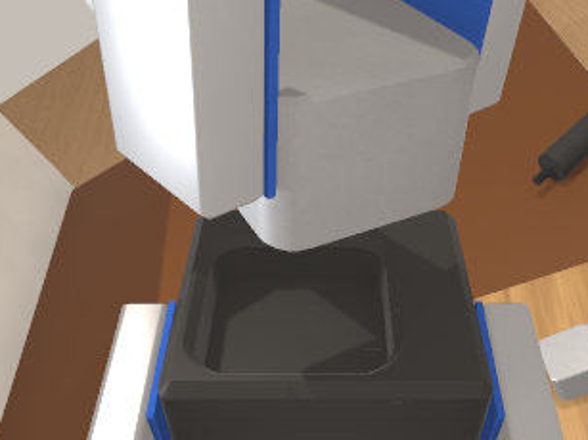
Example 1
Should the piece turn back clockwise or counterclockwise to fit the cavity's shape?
clockwise
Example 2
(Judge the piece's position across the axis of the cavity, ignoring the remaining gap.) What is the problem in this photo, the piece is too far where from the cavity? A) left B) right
B
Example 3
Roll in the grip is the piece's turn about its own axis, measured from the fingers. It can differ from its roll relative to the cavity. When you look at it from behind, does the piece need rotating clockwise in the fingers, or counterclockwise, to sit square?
counterclockwise
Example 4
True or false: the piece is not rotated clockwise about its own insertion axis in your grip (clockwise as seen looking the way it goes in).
False
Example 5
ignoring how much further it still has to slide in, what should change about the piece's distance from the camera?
make it farther
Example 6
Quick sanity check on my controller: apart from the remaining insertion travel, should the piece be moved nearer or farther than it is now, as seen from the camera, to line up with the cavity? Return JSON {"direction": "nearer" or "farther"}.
{"direction": "farther"}
